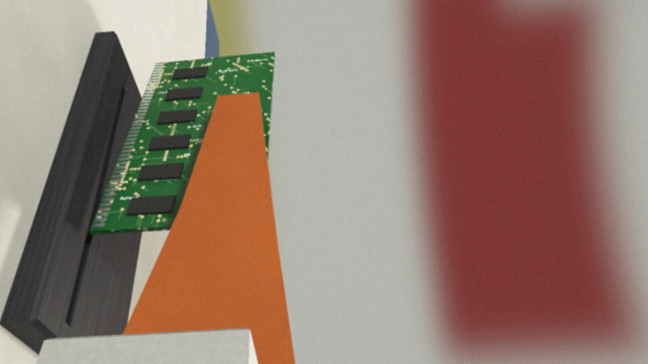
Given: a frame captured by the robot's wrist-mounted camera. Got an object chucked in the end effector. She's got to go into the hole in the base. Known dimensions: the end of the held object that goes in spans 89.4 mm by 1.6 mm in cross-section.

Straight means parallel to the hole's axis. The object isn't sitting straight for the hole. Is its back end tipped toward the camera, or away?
Toward
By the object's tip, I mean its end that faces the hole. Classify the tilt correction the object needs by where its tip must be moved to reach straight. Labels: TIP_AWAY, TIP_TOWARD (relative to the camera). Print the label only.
TIP_TOWARD
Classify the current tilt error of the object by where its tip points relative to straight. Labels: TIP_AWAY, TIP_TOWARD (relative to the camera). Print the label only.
TIP_AWAY
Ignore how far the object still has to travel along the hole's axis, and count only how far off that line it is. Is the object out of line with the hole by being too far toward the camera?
No
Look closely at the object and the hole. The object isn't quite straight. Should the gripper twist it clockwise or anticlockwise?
anticlockwise
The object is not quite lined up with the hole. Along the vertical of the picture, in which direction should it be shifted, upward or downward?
Downward
